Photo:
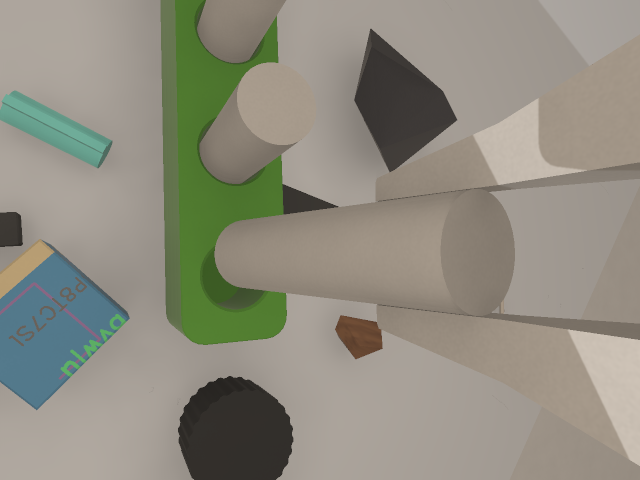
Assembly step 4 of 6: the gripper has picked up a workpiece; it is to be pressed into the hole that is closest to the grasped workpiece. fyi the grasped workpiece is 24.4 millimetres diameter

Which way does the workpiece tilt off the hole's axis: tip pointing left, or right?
Left

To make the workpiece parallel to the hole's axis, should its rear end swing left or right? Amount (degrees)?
13° left

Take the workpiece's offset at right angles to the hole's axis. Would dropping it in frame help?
Yes

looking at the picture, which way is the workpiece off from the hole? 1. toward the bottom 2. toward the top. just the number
2

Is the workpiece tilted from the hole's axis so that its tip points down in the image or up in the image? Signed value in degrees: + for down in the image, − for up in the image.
-2

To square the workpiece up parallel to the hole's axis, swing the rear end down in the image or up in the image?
Up

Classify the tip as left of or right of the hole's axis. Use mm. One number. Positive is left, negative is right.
0.9
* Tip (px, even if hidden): (244, 253)
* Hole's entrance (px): (237, 275)
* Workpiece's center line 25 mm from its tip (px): (281, 253)
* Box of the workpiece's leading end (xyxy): [216, 223, 270, 284]
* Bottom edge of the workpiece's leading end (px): (243, 284)
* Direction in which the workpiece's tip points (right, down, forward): [-0.59, 0.02, 0.81]

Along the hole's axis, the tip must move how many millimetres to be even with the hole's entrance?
Can't tell exactly from nearly end-on: roughly 0 to 18 mm. A side view would settle it.
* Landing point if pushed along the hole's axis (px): (235, 255)
